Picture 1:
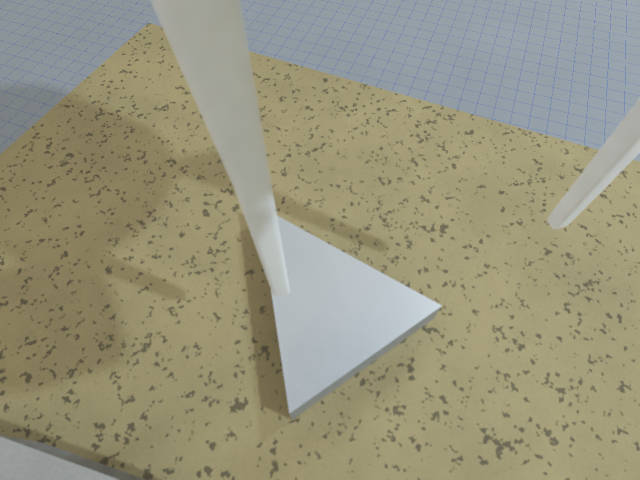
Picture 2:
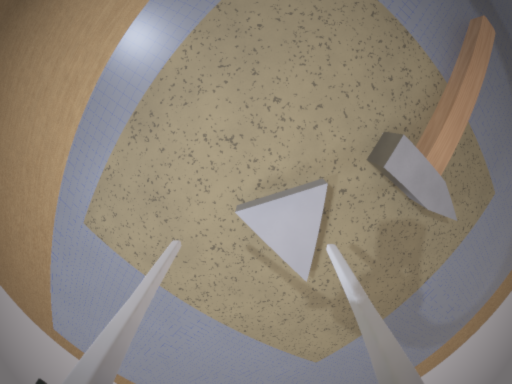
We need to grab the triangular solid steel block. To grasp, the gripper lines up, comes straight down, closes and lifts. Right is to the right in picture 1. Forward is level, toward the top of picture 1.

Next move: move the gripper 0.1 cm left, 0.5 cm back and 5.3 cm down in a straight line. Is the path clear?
No.
